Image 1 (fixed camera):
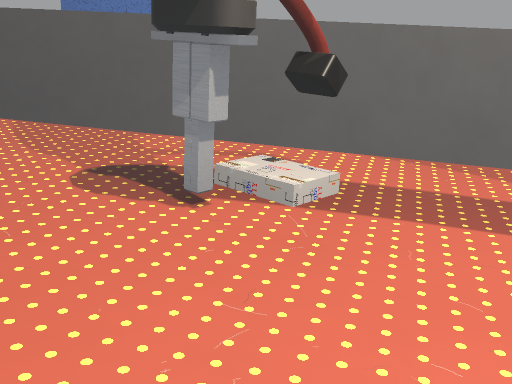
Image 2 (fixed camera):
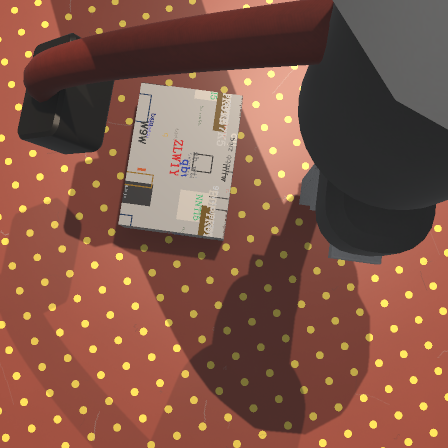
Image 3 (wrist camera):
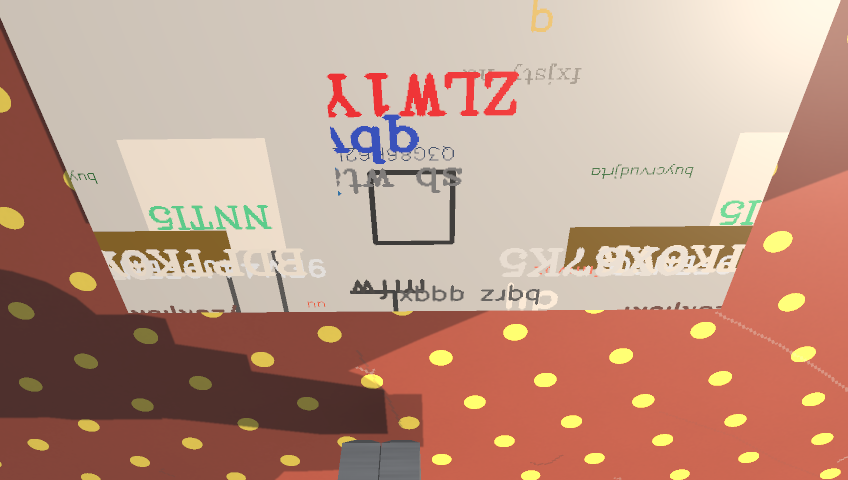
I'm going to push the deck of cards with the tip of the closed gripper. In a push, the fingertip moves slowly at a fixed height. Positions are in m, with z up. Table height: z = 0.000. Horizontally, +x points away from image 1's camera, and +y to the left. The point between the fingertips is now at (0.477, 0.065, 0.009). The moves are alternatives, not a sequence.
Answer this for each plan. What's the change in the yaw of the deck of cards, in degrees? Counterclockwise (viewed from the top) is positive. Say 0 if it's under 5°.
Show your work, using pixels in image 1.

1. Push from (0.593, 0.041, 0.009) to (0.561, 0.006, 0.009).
Center of mass: (276, 178)
Path: (237, 157) to (277, 167)
Looking along the push, its line passes 0.026 m left of the center of mass.
Pushing on the left turns it clockwise.
Answer: -15

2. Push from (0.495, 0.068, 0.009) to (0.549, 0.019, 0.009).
Center of mass: (276, 178)
Path: (196, 184) to (261, 169)
Looking along the push, its line passes 0.023 m left of the center of mass.
Pushing on the left turns it clockwise.
Answer: -38

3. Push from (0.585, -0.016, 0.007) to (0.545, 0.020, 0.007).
Center of mass: (276, 178)
Path: (300, 164) to (260, 173)
Looking along the push, its line passes 0.021 m right of the center of mass.
Pushing on the right turns it counterclockwise.
Answer: 25

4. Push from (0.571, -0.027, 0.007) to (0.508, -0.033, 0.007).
Center of mass: (276, 178)
Path: (313, 169) to (329, 188)
Looking along the push, its line passes 0.038 m left of the center of mass.
Pushing on the left turns it clockwise.
Answer: -25
